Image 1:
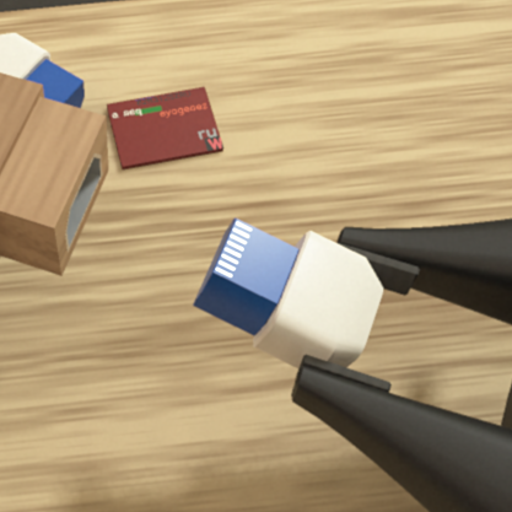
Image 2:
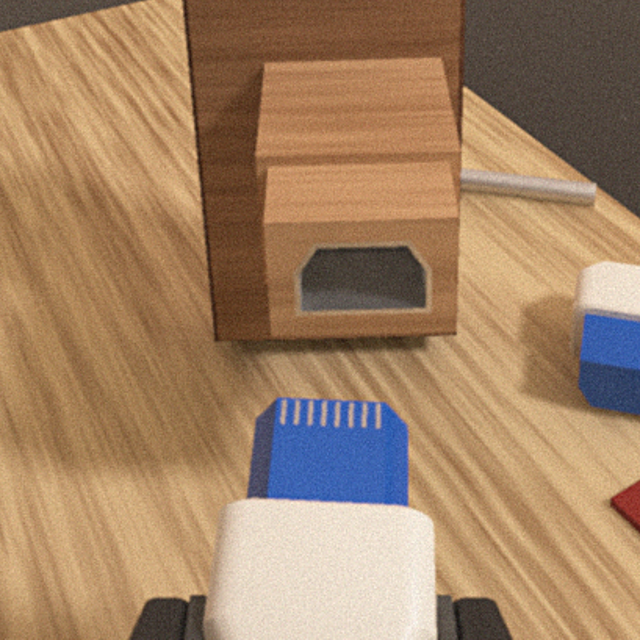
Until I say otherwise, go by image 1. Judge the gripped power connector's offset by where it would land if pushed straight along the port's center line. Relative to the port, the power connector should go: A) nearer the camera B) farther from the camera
B
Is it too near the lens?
Yes
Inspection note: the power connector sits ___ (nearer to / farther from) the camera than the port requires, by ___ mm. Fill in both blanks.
Nearer to, 4 mm
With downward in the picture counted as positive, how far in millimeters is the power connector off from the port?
+4 mm
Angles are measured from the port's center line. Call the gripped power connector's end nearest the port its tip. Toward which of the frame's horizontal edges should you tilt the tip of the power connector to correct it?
Toward the bottom edge
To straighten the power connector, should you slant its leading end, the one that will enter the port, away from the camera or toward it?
away
